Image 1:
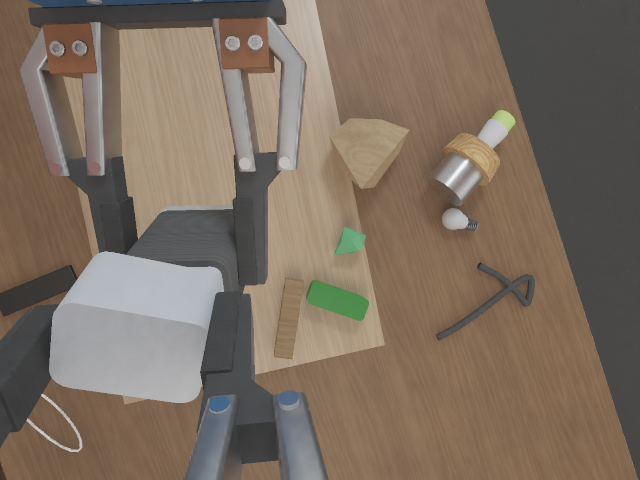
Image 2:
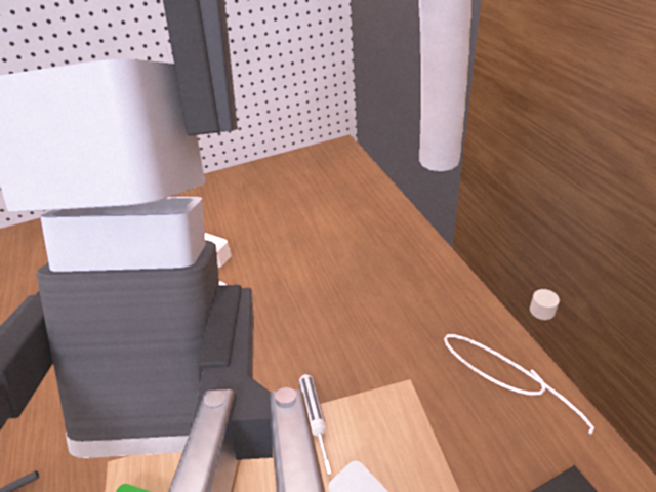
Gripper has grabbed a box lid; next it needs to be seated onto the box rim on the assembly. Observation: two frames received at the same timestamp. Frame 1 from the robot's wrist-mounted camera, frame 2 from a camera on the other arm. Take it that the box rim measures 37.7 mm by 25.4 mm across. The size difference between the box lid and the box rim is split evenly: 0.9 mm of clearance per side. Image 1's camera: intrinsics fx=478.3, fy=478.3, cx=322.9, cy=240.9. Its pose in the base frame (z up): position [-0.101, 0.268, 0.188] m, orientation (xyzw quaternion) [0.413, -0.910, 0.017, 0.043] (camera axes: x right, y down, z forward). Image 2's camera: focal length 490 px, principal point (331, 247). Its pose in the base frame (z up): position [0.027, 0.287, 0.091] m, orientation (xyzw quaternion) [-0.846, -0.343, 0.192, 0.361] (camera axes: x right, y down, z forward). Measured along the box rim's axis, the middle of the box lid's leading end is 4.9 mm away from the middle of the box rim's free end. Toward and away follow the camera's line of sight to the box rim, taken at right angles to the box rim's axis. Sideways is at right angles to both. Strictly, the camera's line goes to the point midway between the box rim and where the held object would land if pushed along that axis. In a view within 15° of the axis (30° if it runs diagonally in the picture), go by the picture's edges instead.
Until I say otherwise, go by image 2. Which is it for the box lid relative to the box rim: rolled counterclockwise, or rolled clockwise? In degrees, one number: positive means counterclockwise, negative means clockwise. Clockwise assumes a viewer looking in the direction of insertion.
-18

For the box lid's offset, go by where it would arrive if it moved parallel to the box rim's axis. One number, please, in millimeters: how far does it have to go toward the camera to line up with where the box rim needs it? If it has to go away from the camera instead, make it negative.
-10.6 mm

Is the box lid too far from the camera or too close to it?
Too close to the camera, by 10.6 mm.

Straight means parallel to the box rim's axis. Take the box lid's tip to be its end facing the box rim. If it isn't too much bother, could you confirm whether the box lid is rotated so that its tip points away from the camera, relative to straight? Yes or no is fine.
No

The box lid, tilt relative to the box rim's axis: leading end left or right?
Right

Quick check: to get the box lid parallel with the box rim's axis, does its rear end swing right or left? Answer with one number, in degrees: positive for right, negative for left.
+5

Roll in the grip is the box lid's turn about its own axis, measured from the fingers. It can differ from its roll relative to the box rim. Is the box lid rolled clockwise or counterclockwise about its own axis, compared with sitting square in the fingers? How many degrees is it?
Clockwise, 18°
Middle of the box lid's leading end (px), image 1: (153, 298)
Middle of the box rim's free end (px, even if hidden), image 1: (164, 318)
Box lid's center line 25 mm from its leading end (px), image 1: (134, 345)
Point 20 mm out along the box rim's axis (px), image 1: (145, 354)
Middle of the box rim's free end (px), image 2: (127, 206)
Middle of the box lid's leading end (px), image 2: (112, 196)
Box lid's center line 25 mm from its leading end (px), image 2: (88, 94)
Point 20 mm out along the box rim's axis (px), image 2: (118, 132)
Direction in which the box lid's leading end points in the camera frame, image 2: [0.10, 0.96, 0.27]
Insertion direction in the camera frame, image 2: [0.01, 0.96, 0.28]
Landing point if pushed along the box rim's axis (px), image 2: (114, 214)
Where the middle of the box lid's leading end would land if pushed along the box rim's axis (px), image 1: (158, 291)
